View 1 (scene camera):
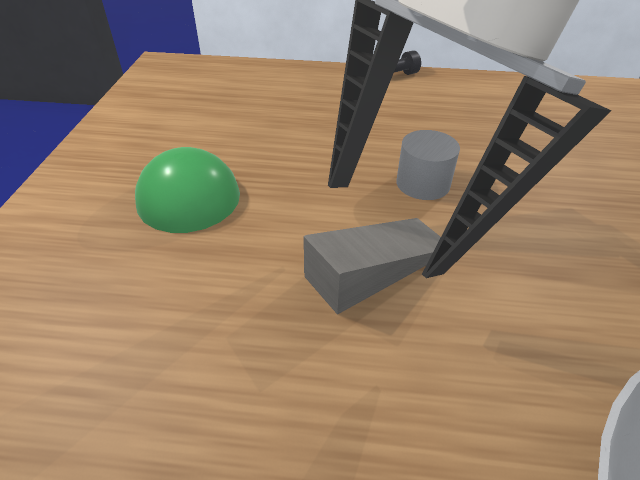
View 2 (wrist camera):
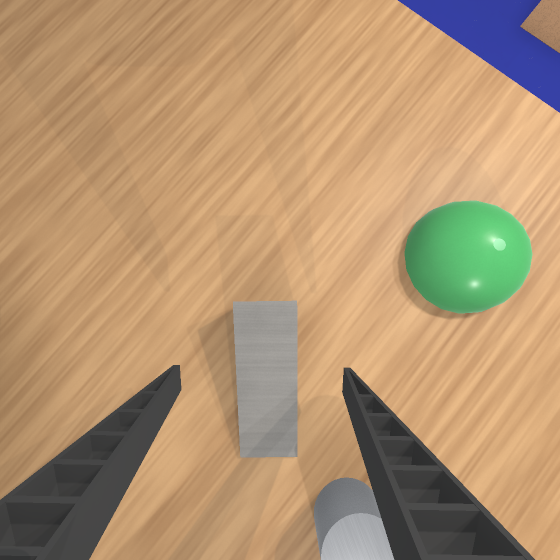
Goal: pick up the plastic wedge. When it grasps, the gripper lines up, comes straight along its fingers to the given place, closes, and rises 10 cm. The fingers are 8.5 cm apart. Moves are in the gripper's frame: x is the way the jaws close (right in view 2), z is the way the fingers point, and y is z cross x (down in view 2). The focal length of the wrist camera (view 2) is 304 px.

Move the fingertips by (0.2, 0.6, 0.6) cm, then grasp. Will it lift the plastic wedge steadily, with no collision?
No
